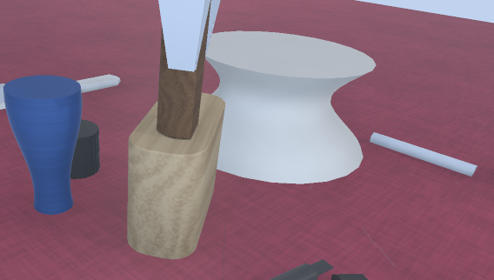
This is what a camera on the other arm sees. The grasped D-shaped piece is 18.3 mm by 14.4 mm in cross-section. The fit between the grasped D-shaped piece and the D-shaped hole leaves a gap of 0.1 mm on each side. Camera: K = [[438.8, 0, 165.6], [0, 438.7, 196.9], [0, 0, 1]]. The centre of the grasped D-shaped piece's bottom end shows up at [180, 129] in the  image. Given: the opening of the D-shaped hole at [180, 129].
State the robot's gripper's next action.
It's lined up and straight, so slide it straight in.
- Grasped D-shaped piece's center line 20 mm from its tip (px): [185, 76]
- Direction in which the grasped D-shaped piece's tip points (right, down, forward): [-0.06, 0.84, 0.53]
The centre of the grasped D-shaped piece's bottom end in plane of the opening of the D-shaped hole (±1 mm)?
Yes
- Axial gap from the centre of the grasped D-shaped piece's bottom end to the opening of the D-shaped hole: 0.2 mm
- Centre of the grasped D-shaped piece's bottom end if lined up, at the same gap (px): [180, 129]
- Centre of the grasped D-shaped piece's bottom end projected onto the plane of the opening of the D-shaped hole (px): [180, 129]
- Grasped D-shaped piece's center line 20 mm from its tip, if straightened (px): [185, 76]
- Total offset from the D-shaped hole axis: 0.0 mm
